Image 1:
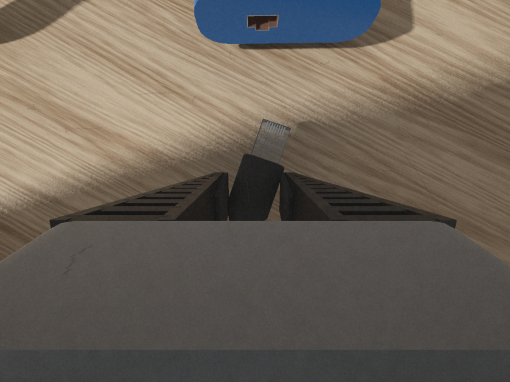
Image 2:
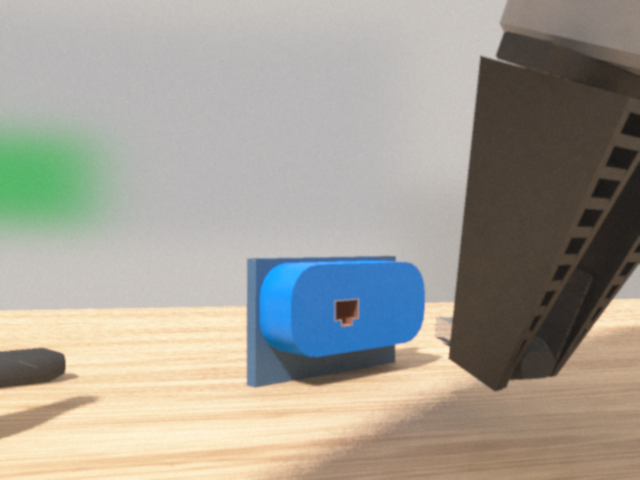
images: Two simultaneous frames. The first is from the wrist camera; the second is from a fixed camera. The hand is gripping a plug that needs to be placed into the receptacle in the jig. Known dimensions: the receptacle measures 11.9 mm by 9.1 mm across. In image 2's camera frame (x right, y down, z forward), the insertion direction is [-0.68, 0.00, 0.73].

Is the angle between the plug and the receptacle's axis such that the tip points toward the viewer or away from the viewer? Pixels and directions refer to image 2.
away

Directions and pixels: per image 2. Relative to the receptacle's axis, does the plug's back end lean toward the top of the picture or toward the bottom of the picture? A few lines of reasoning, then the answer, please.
Tip at [450, 326]
30 mm back along its center line: [508, 352]
If it were straight, that would be at [533, 336]
The difference has a component of 18.2 px toward the bottom of the picture
At about 3.47 px/mm, that's 18.2 / 3.47 = 5.2 mm
Its back end leans asin(5.2 / 30) = 10° that way, so its tip points toward the top of the picture
=> down

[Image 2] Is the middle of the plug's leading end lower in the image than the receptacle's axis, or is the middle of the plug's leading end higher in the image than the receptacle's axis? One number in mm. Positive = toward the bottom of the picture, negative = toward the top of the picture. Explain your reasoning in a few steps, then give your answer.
Tip at [450, 326], receptacle at [346, 309]
Gap along the axis ≈ 42.8 mm
Pushed straight in, it lands at [356, 315]
Its miss has a component of 4.5 px toward the bottom of the picture
Scale that way ≈ 2.71 px/mm
Offset = 4.5 / 2.71 = 1.7 mm
=> 1.7

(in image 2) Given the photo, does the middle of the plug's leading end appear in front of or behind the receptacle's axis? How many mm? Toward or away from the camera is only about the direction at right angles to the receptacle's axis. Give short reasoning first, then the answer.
Image 2: tip at [450, 326], receptacle at [346, 309]
Image 1: tip at [276, 124], receptacle at [262, 21]
Let g be the gap along the axis, d the offset away from image 2's camera, and s the offset downward in image 2
s ≈ 1.7 mm
In image 2 it looks 34.1 mm out along the axis: 0.71 g + 0.7 d = 34.1
In image 1 it looks 4.8 mm across the axis (right is positive): 0.98 d - 0.19 s = 4.8
Solving: g = 42.9 mm, d = 5.2 mm
=> 5.2 mm behind
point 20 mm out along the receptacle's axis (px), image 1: [263, 67]
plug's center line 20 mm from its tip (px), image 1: [260, 172]
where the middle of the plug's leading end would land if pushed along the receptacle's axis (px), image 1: [274, 25]
